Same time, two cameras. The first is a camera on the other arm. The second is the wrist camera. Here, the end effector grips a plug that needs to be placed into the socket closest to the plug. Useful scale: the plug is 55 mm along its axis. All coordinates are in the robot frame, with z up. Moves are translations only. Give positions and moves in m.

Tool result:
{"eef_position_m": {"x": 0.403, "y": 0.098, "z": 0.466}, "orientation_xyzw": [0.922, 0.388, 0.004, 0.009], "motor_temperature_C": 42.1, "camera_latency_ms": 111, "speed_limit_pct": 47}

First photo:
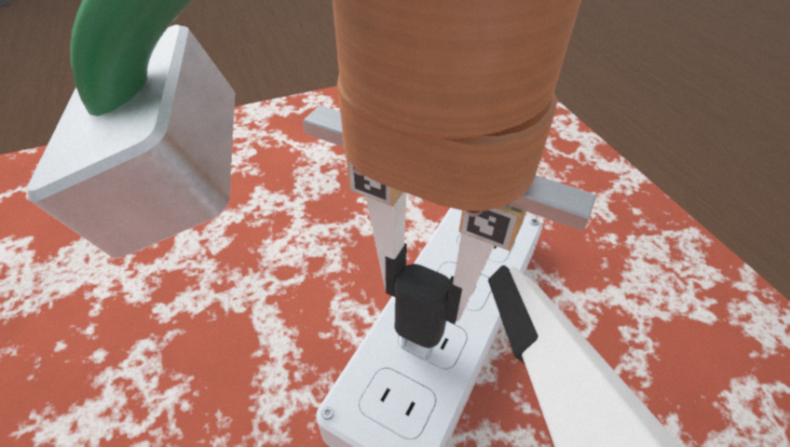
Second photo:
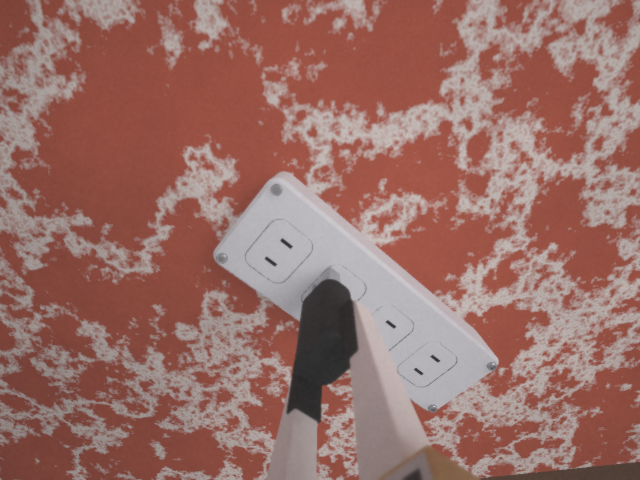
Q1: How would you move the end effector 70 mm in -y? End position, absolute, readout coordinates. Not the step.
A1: {"x": 0.403, "y": 0.028, "z": 0.466}

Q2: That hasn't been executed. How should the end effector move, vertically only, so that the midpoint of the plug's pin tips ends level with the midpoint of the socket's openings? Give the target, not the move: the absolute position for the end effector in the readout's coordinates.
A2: {"x": 0.403, "y": 0.098, "z": 0.466}
